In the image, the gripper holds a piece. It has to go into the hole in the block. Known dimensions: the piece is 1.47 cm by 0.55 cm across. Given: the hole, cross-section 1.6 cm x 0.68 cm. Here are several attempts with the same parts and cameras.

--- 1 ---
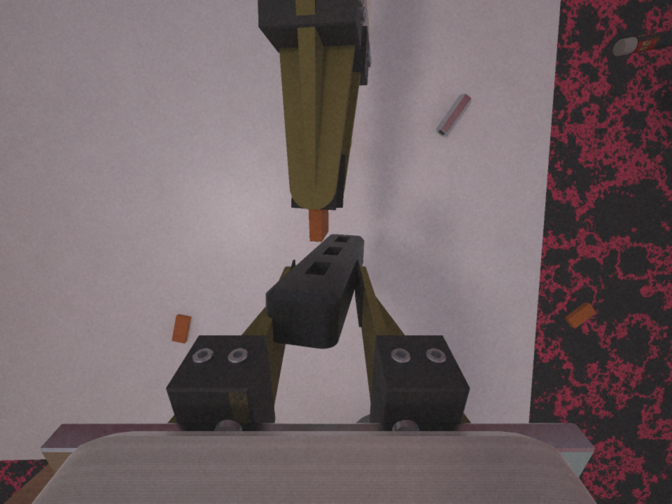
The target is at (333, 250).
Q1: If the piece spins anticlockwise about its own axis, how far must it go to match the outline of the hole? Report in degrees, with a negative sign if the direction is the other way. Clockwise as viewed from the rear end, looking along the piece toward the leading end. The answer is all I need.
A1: 0
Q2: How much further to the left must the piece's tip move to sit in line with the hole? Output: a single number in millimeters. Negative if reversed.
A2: -6.4
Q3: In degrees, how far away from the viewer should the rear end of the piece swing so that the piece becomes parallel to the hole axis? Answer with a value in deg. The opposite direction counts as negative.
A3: 8

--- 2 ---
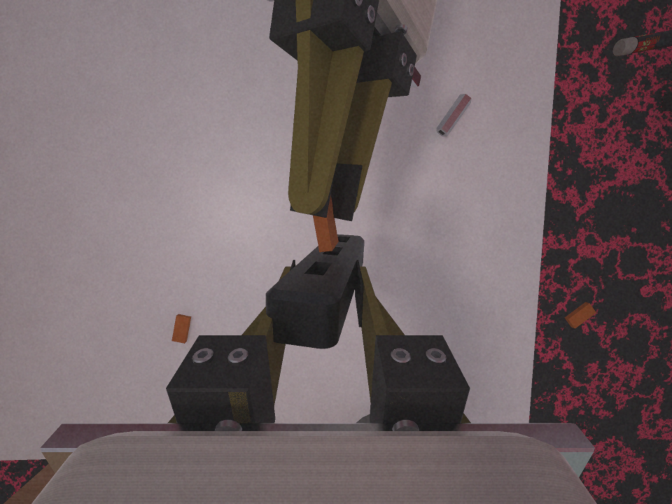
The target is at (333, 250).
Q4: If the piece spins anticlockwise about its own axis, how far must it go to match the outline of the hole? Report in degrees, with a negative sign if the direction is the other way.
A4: 1
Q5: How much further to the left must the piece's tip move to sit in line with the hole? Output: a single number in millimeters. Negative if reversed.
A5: -1.7
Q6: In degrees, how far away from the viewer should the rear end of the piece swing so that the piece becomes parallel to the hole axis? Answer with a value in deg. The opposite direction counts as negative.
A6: 1

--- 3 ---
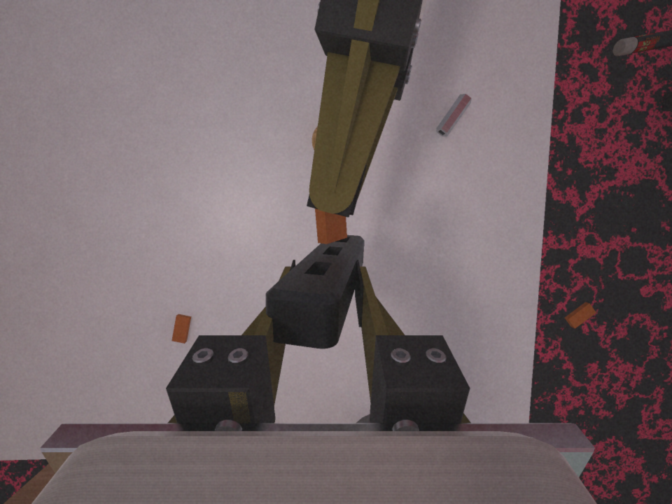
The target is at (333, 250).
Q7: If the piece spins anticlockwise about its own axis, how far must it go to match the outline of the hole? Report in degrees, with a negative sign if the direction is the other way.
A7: 28
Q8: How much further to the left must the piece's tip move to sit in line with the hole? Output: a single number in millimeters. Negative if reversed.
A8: -0.3
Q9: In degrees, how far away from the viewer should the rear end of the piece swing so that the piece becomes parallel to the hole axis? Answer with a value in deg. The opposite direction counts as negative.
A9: 0

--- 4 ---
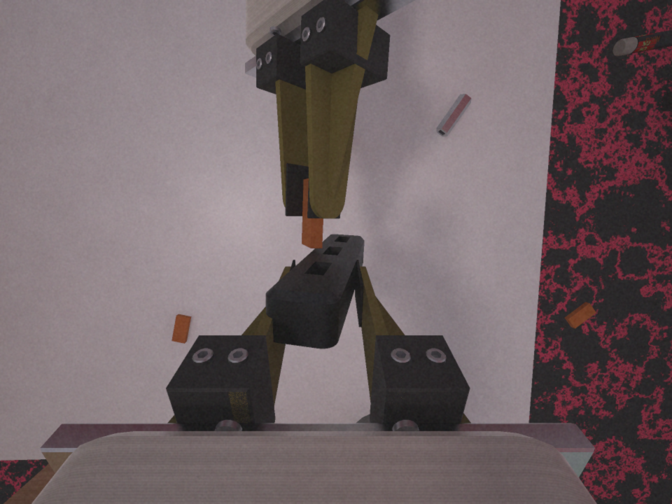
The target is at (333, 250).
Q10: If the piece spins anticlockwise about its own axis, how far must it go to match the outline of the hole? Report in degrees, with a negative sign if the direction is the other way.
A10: -32
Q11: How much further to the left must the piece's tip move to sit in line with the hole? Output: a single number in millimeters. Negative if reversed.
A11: -10.2
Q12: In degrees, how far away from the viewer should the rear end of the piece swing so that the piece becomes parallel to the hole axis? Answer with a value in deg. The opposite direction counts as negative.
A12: -5

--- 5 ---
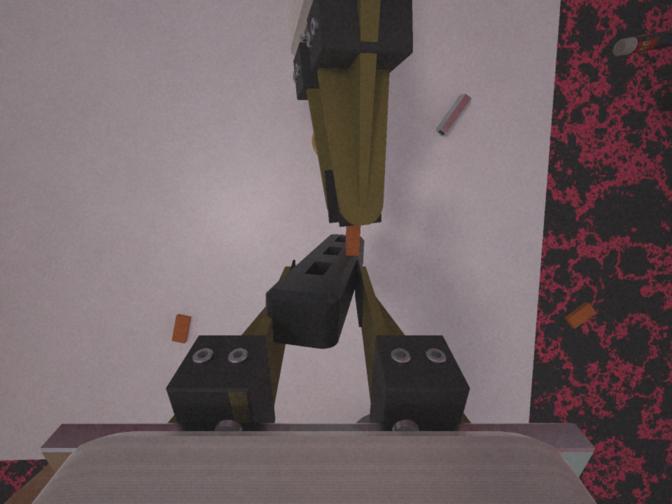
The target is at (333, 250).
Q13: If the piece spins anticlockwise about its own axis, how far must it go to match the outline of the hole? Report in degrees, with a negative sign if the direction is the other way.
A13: -10
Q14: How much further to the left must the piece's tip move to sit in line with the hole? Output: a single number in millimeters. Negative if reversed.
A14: 8.5
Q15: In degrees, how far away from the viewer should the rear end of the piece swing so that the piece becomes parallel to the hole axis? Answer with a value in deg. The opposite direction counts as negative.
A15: 0

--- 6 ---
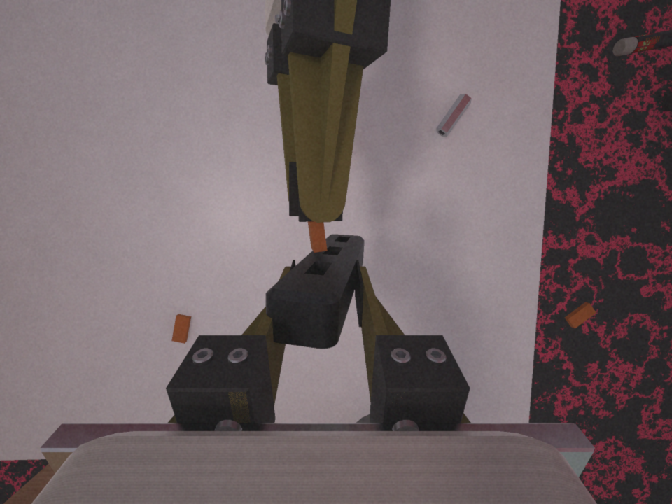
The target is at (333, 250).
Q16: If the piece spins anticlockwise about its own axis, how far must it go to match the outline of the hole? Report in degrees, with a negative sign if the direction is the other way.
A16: -20
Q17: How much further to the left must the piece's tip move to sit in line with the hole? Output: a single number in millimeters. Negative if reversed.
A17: -6.5
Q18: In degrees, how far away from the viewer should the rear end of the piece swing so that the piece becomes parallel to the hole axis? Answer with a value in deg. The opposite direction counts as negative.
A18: -5

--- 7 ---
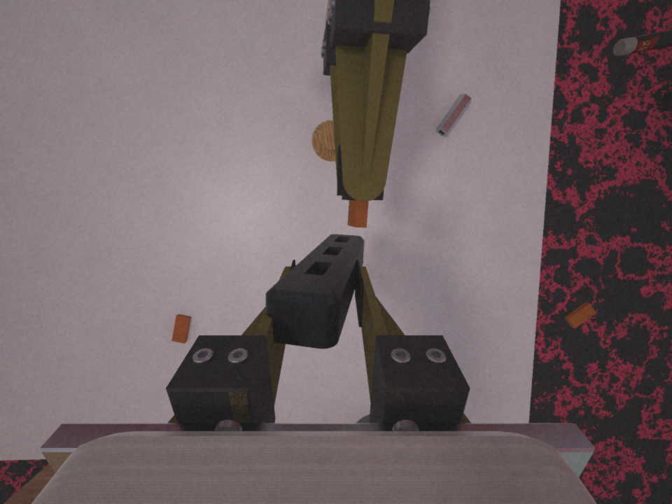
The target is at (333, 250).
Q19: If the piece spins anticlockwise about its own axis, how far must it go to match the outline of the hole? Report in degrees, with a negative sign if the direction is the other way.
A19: -21
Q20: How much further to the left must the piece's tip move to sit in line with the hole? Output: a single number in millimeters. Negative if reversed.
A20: 10.4
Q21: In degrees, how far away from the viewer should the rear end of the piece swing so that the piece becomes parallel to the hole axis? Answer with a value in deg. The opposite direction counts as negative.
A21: -6

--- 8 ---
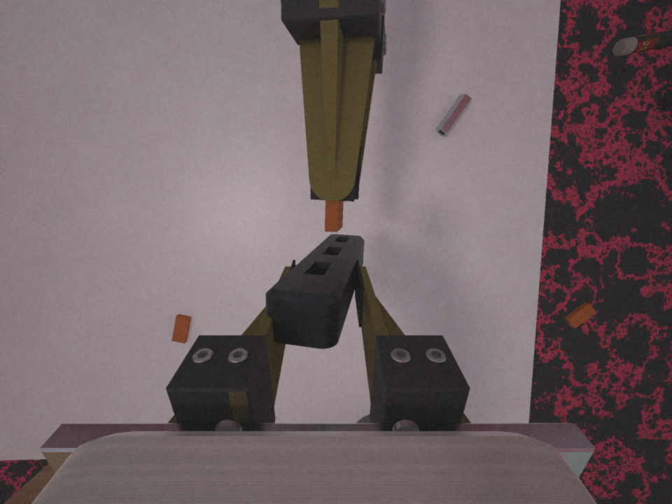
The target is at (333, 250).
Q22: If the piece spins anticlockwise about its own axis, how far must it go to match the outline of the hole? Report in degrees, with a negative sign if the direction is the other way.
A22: 0
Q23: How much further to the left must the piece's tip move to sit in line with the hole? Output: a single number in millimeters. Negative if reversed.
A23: 0.0
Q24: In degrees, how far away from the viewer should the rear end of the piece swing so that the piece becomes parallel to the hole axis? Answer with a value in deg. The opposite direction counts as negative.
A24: 0
